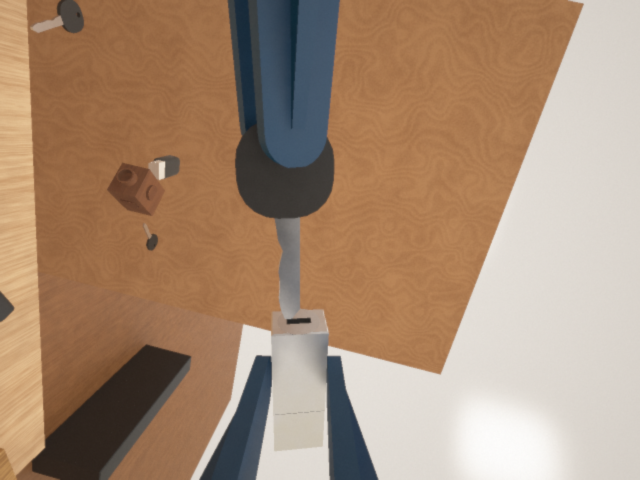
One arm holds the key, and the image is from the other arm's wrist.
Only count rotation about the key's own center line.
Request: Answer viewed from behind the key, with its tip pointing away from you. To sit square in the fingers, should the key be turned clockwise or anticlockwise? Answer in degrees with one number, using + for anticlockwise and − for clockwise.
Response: 20

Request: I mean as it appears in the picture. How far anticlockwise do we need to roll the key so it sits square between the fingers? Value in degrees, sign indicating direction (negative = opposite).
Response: 20

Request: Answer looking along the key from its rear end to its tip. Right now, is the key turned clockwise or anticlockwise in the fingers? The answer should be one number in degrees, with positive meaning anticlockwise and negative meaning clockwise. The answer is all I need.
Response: -20

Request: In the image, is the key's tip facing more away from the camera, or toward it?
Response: Away
